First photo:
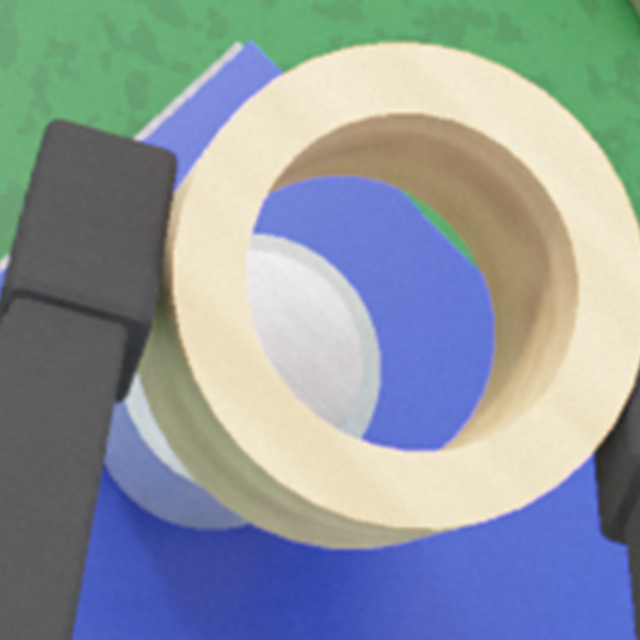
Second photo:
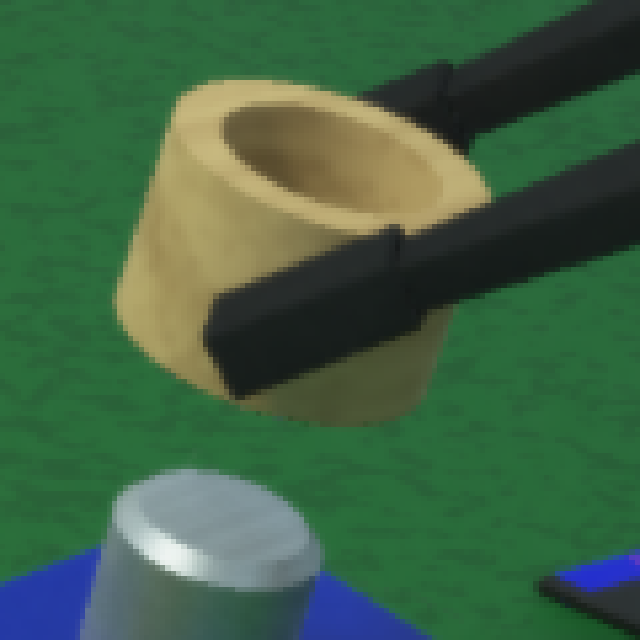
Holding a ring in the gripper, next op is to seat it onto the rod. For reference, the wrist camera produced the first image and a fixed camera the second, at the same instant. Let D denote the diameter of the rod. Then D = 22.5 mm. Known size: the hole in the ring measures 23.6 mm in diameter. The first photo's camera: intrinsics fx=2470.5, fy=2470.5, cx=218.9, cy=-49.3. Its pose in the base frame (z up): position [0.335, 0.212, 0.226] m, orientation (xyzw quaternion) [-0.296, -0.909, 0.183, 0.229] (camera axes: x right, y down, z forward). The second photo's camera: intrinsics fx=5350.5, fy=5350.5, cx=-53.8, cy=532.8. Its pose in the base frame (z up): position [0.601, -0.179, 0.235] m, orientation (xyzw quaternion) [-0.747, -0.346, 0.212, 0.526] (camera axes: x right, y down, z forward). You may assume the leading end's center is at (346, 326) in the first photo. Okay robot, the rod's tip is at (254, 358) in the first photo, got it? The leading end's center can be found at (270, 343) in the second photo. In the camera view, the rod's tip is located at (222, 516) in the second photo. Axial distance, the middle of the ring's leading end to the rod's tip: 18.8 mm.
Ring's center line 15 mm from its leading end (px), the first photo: (391, 294)
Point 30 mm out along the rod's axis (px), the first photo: (326, 282)
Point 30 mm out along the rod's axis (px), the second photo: (292, 264)
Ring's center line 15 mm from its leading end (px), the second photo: (312, 217)
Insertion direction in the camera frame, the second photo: [-0.21, 0.85, 0.48]
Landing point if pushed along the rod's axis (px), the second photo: (227, 498)
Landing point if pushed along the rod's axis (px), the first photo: (300, 369)
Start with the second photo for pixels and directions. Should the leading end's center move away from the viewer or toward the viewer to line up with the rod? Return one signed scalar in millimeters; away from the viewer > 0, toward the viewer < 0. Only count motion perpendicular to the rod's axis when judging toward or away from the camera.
-4
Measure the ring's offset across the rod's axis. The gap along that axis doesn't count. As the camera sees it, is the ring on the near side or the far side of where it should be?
the far side
